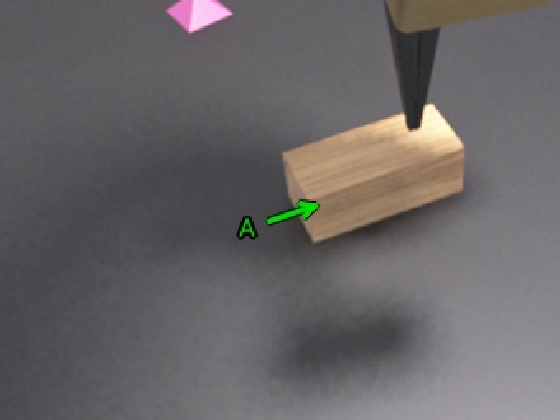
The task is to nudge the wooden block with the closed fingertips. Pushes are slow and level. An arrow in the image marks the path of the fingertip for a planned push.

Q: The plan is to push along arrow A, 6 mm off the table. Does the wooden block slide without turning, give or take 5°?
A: Yes.
